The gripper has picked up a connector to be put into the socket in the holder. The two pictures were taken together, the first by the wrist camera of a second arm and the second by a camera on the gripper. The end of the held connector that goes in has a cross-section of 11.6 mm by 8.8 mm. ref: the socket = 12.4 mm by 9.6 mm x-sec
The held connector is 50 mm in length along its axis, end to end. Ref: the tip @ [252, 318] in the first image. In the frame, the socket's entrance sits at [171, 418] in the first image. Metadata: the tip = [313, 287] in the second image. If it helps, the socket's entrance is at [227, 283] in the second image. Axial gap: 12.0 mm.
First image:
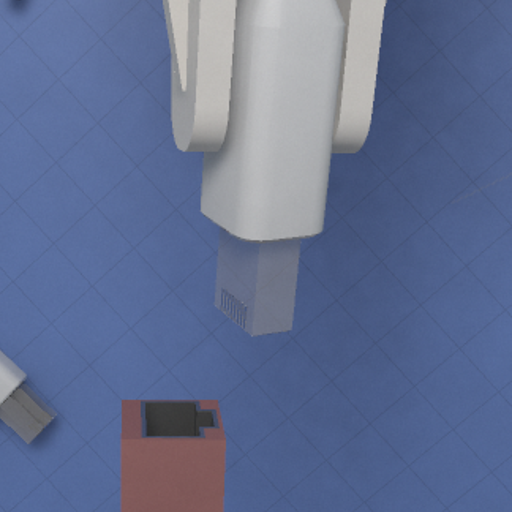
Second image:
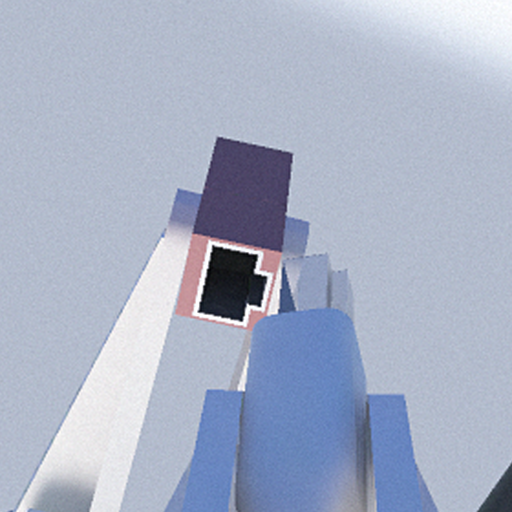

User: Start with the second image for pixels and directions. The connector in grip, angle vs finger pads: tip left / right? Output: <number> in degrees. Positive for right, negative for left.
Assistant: 1
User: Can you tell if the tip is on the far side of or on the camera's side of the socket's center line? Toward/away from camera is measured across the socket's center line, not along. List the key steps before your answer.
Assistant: The second image: tip at [313, 287], socket at [227, 283]
The first image: tip at [252, 318], socket at [171, 418]
Let g be the gap along the axis, d the offset away from the second image's camera, and s the offset to the right in the second image
s ≈ 12.8 mm
In the second image it looks -1.7 mm out along the axis: 0.51 g + 0.86 d - 0.05 s = -1.7
In the first image it looks 14.9 mm out along the axis: 0.92 g - 0.38 d + 0.05 s = 14.9
Solving: g = 12.0 mm, d = -8.4 mm
=> camera's side
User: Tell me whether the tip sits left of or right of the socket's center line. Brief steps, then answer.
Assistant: Tip at [313, 287], socket at [227, 283]
Gap along the axis ≈ 12.0 mm
Pushed straight in, it lands at [315, 248]
Its miss has a component of 82.7 px right
Scale that way ≈ 6.45 px/mm
Offset = 82.7 / 6.45 = 12.8 mm
=> right
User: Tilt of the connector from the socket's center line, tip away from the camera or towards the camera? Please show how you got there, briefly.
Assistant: Tip at [313, 287]
30 mm back along its center line: [305, 435]
If it were straight, that would be at [305, 411]
The difference has a component of 25.4 px away from the camera
At about 6.78 px/mm, that's 25.4 / 6.78 = 3.7 mm
Its tail end leans asin(3.7 / 30) = 7° that way, so its tip points towards the camera
=> towards
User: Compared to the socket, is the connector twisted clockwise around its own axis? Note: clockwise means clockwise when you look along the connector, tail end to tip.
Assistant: no
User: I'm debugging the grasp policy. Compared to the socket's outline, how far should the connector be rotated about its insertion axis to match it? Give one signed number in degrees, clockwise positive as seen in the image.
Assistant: 23°
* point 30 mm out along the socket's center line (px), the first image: [176, 211]
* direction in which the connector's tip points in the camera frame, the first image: [-0.05, 0.92, 0.38]
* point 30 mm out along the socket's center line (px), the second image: [206, 396]
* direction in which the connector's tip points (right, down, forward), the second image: [0.04, -0.47, 0.88]
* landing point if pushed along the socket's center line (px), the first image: [249, 395]
